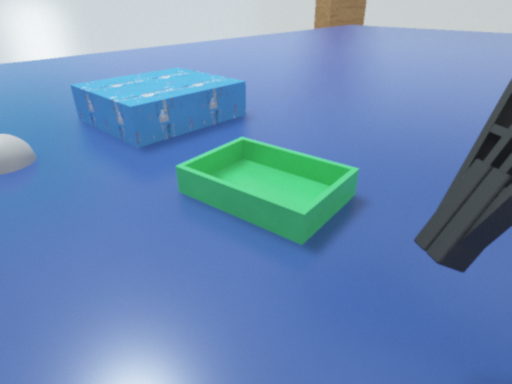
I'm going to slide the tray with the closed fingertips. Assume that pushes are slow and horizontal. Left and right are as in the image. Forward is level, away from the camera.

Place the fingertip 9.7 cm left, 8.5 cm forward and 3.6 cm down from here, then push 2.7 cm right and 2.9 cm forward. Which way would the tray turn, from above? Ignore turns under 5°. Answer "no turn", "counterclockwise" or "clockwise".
no turn
